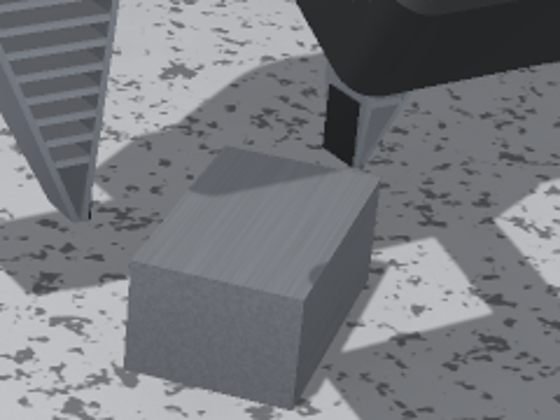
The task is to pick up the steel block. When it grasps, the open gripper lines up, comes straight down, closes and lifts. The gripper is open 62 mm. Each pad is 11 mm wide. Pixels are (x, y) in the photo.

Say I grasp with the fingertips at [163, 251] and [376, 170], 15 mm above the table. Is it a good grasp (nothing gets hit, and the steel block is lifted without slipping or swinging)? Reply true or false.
false
